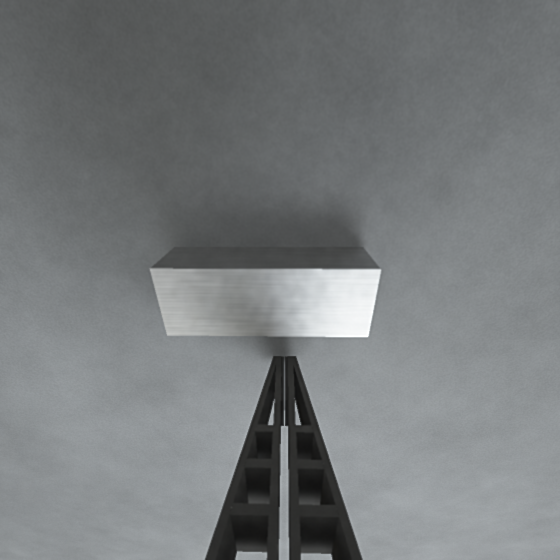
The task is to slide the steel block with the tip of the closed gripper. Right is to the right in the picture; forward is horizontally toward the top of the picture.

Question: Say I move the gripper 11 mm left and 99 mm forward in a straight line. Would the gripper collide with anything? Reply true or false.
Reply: true
